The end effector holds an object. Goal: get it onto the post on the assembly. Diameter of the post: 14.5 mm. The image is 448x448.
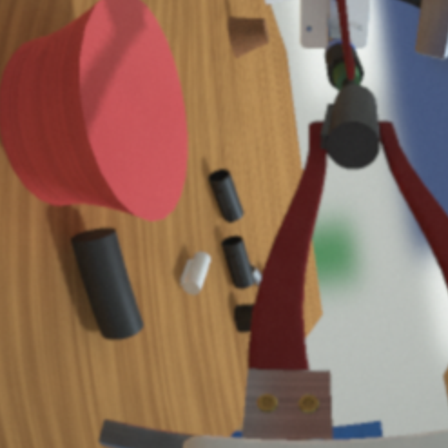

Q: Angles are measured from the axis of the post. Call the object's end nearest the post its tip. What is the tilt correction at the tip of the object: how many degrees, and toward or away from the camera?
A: 4° toward the camera

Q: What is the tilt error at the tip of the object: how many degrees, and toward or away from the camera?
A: 4° away from the camera

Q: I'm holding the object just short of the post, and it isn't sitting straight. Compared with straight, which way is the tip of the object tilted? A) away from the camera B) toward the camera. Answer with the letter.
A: A

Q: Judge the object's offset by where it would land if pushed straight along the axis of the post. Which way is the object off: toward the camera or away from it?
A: Toward the camera, 5.0 mm.

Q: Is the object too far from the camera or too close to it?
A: Too close to the camera, by 5.0 mm.

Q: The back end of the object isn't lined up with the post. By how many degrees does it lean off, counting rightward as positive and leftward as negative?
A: -6°

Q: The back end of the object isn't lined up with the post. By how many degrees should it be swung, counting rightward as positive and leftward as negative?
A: +6°

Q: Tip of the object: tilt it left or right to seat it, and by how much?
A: Left by 6°
